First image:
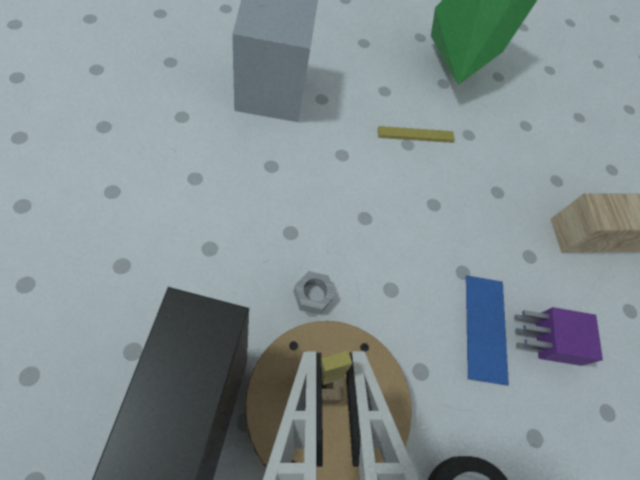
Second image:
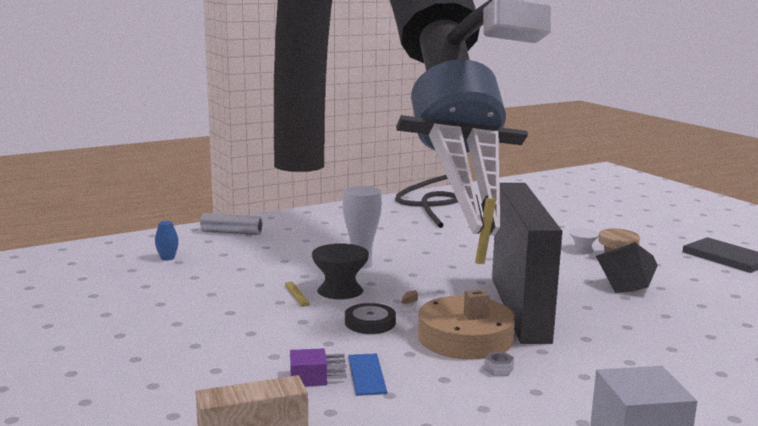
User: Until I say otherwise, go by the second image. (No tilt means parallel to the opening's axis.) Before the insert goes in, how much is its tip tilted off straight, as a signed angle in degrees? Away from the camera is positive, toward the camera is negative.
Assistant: -7°
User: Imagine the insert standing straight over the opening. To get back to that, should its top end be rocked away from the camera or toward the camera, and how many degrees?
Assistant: Toward the camera, 7 degrees.
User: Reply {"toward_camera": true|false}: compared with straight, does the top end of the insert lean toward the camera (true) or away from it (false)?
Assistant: {"toward_camera": false}
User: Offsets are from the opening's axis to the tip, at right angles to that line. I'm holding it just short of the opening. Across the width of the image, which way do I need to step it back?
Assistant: To the left.
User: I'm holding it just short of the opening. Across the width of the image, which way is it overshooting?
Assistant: To the right.
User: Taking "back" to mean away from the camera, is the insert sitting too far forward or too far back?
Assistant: too far back
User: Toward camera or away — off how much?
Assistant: 1.3 mm away from the camera.
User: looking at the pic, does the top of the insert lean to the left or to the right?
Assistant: right
